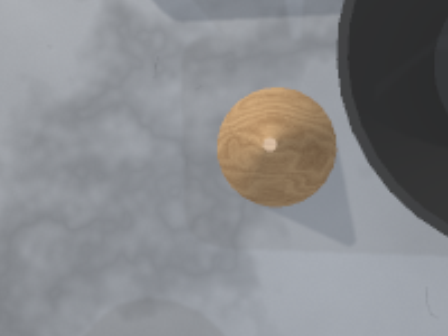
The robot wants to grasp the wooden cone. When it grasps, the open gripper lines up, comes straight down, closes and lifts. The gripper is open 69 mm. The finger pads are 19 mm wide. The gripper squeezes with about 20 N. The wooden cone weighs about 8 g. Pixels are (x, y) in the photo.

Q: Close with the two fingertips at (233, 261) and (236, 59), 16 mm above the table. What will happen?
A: It slips out of the fingers as they lift.
